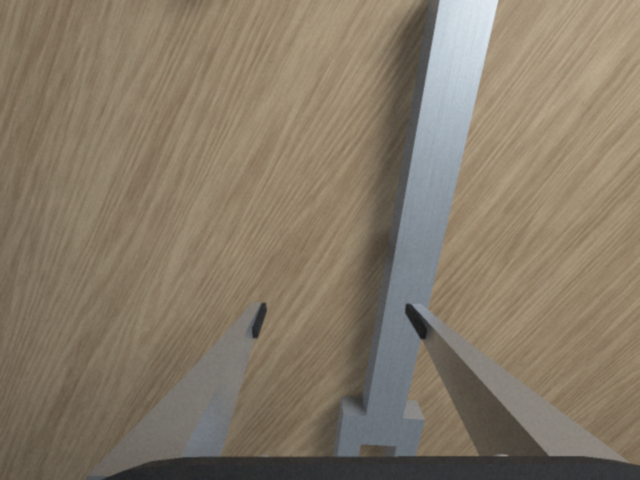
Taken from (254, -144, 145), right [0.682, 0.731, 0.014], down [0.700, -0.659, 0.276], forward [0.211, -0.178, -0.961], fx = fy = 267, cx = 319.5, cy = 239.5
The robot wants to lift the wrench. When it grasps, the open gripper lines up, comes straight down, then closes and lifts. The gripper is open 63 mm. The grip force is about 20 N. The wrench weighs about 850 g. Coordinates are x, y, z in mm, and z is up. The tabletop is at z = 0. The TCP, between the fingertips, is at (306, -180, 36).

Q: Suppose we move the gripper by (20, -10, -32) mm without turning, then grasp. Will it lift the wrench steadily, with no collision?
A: No
